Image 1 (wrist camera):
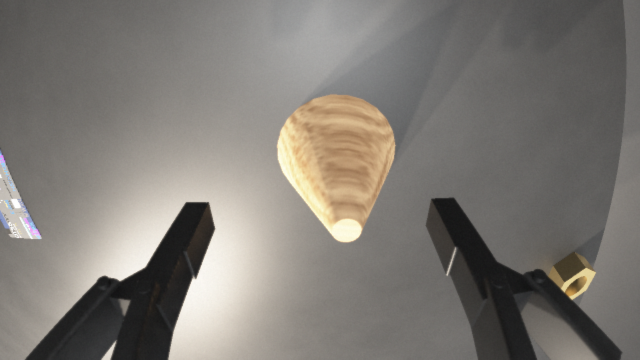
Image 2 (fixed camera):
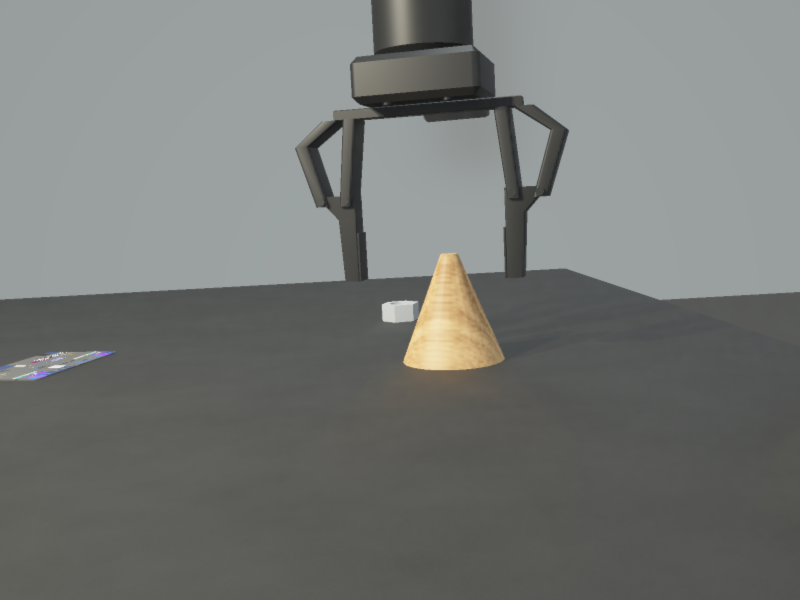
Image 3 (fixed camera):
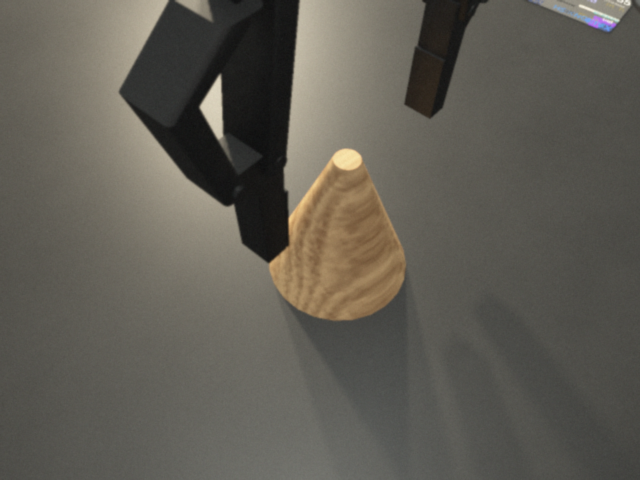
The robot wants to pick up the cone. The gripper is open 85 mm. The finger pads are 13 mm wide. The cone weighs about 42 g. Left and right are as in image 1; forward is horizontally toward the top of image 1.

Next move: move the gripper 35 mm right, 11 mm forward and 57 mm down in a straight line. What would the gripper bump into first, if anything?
The cone
